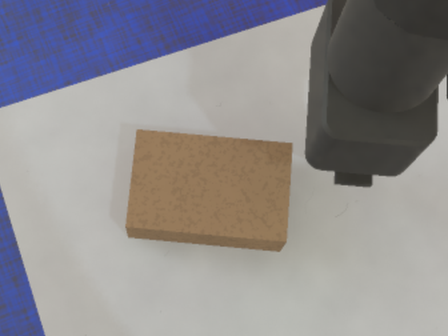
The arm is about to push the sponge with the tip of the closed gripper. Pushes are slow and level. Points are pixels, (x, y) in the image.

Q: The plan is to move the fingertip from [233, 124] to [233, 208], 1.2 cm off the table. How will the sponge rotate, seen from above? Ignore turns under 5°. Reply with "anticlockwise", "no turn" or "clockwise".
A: clockwise
